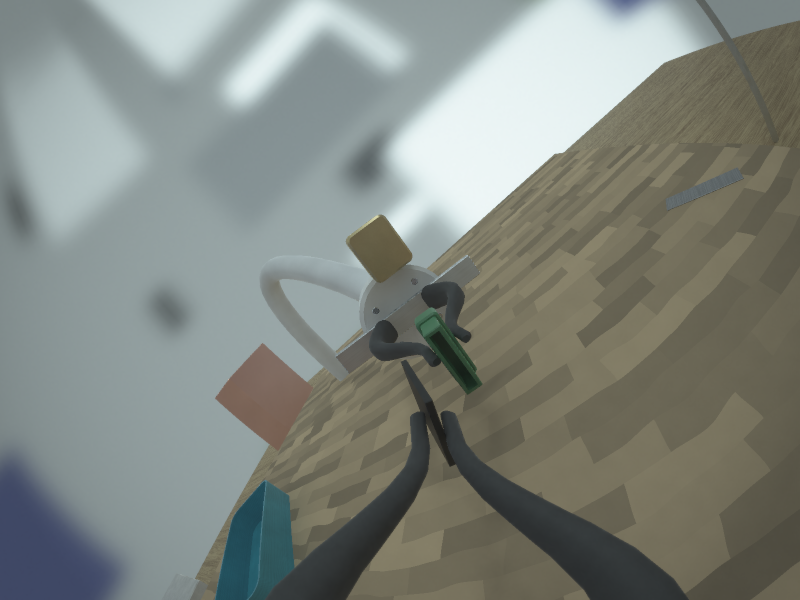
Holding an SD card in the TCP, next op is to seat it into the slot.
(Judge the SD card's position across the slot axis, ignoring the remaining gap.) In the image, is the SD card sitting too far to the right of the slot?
No
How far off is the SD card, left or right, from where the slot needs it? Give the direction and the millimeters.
16.6 mm left
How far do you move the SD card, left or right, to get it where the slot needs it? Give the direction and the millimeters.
16.6 mm right
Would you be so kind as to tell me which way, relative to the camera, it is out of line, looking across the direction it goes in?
Away from the camera
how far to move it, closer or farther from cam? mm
closer, 4.8 mm
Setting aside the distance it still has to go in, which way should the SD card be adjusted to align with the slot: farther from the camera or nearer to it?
Nearer
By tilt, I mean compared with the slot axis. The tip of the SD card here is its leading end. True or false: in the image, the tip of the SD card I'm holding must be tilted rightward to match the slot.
True
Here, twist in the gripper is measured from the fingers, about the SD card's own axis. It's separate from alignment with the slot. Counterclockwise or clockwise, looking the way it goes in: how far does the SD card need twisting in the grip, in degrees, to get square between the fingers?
clockwise, 20 degrees
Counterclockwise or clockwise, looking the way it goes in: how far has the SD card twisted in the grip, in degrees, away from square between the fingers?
counterclockwise, 20 degrees
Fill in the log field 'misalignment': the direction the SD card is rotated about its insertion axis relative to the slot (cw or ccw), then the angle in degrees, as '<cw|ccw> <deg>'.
cw 16
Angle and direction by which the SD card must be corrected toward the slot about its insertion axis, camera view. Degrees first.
16° counterclockwise
